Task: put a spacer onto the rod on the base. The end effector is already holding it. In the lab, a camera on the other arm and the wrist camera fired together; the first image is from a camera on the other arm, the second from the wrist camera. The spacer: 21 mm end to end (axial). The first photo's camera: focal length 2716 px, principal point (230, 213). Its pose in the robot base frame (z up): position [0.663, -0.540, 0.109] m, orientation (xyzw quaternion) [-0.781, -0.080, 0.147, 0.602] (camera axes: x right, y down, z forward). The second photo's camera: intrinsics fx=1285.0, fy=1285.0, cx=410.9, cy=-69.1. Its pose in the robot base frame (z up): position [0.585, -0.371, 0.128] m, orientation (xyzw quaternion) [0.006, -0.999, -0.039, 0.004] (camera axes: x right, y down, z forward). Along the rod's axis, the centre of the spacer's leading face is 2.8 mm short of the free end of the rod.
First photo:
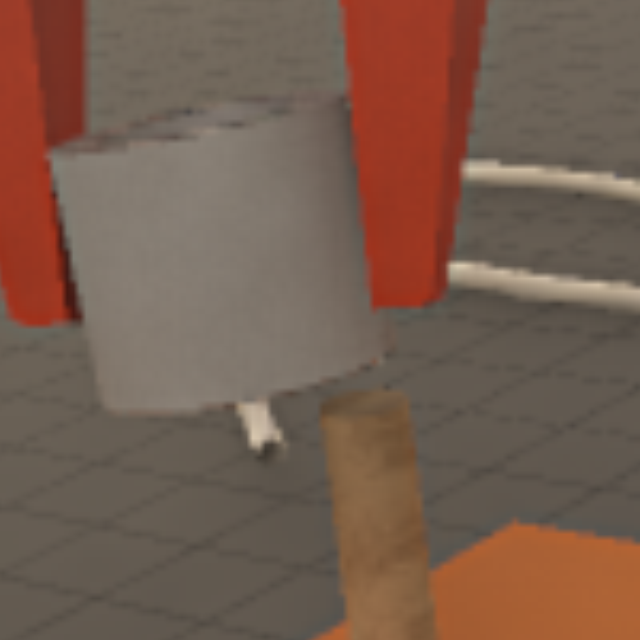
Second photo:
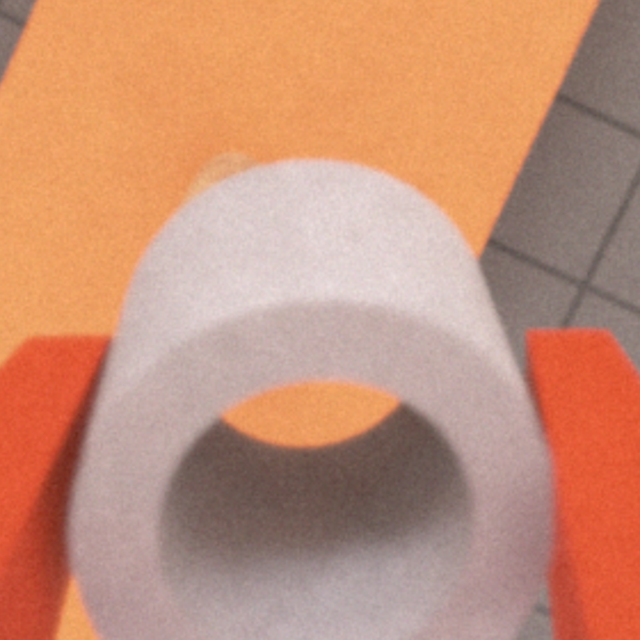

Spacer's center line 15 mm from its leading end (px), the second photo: (314, 458)
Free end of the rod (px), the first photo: (363, 403)
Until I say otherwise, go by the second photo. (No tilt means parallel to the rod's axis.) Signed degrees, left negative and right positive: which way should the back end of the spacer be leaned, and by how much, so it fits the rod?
-7°
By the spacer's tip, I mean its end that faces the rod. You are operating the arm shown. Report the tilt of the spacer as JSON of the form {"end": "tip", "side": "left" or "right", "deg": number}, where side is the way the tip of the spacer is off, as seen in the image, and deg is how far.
{"end": "tip", "side": "left", "deg": 7}
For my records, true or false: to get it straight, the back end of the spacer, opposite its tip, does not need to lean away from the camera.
True
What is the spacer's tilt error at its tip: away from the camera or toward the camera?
The tip is off by 3° toward the camera.
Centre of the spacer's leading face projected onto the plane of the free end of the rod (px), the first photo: (254, 406)
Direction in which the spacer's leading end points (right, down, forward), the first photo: [0.20, 0.97, 0.13]
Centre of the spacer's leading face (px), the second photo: (307, 334)
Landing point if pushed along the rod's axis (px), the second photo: (310, 319)
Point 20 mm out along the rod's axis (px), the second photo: (109, 454)
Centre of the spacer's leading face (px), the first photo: (249, 373)
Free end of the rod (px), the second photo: (174, 316)
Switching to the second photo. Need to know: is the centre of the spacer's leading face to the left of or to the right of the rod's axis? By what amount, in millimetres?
9 mm right
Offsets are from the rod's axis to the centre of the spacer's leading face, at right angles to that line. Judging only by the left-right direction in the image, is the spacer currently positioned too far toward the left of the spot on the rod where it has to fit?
No
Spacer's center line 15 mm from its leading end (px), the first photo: (213, 197)
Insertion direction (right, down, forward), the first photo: [0.13, 0.96, 0.23]
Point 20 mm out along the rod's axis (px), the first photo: (333, 167)
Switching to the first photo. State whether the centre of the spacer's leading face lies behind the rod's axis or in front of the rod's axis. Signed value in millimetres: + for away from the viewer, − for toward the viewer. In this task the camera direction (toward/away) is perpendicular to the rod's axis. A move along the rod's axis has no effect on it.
+3
